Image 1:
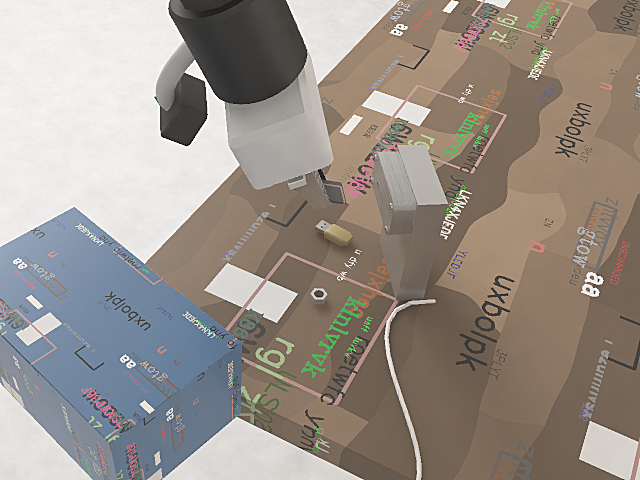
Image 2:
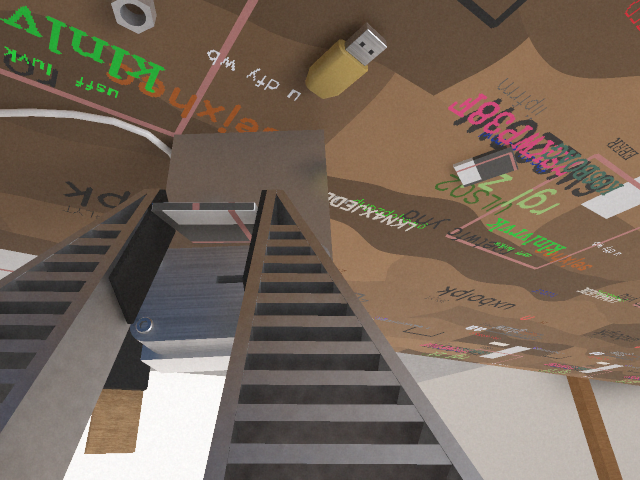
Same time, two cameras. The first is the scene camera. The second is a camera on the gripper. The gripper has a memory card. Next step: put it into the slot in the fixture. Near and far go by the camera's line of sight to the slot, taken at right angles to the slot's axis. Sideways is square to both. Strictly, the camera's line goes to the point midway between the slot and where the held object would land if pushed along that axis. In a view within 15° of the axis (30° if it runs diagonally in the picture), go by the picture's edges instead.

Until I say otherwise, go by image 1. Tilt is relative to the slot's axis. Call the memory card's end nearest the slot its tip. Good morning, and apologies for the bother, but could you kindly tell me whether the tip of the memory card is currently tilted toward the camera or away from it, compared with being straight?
Away

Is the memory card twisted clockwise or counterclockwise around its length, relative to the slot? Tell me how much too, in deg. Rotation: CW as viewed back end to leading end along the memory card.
Clockwise, 3 degrees

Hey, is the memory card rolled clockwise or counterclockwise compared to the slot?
Clockwise

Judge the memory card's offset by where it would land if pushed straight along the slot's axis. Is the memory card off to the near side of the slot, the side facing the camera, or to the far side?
near

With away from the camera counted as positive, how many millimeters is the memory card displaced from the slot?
-1.0 mm

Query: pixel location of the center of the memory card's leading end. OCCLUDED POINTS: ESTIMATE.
[343, 193]

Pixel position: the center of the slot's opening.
[380, 192]

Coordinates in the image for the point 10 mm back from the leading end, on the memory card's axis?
[332, 191]

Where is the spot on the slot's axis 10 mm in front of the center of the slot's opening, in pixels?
[368, 192]

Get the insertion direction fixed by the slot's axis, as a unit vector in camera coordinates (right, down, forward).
[0.99, -0.04, 0.16]

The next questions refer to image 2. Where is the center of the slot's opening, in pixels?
[249, 278]

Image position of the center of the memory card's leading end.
[233, 240]

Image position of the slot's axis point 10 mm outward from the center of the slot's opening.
[245, 266]

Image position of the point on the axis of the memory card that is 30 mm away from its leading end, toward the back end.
[205, 209]

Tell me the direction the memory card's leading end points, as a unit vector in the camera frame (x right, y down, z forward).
[0.02, 0.24, 0.97]

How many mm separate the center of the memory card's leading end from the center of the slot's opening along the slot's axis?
31.0 mm

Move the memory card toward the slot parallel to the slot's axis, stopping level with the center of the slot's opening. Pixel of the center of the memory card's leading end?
[248, 280]

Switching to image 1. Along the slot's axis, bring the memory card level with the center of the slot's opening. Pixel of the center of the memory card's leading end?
[380, 192]
